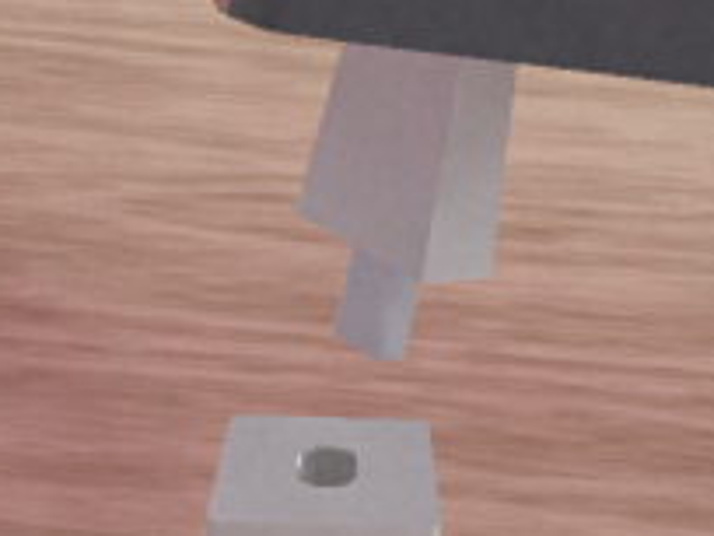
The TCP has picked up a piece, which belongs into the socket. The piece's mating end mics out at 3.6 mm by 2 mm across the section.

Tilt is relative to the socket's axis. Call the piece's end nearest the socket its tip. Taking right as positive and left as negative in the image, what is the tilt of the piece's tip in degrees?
-8.5°
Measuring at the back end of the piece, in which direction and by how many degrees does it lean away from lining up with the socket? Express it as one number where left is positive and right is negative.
-8.5°
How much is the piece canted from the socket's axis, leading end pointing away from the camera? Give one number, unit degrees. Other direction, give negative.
+1.4
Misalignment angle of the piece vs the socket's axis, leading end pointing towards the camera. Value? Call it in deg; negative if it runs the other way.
-1.4
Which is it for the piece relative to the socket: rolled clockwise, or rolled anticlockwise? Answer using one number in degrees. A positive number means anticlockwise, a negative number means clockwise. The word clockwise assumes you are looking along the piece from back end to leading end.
+39.1
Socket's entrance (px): (327, 466)
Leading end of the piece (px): (368, 344)
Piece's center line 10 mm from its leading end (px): (414, 125)
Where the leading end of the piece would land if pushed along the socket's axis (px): (360, 467)
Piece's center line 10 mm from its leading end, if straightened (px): (381, 120)
